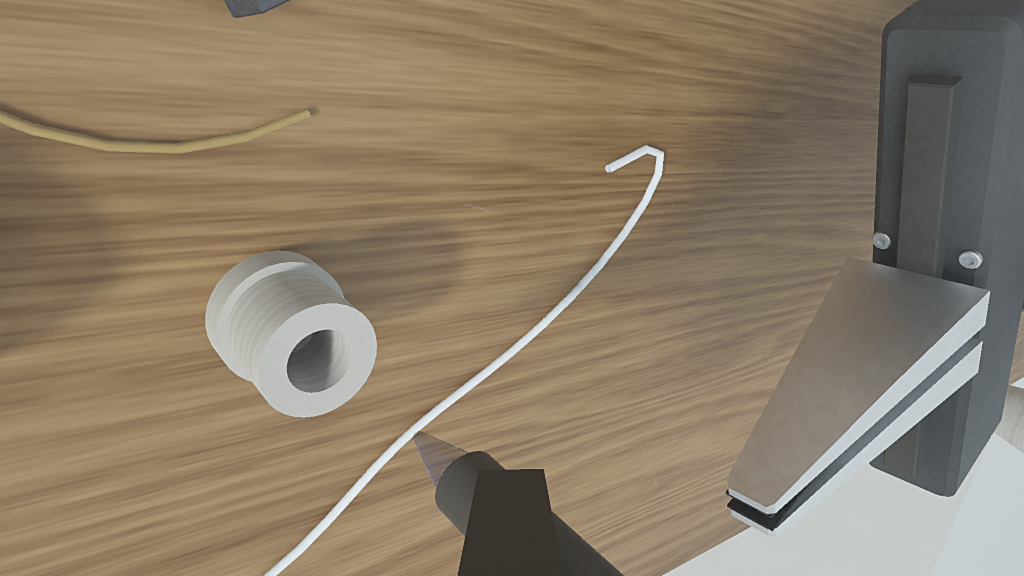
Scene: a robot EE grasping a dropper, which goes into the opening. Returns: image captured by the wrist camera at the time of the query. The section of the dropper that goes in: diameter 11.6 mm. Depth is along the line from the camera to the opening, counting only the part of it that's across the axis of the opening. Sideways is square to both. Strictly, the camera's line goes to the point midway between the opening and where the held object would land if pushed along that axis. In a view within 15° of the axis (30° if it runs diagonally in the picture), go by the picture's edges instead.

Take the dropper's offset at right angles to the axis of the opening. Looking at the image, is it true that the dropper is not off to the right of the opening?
No
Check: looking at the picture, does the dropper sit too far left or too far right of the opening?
Too far right
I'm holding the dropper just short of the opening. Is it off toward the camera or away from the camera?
It's off away from the camera.
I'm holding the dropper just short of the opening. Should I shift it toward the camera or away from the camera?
I should shift it toward the camera.
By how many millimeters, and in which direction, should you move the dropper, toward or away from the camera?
26 mm toward the camera
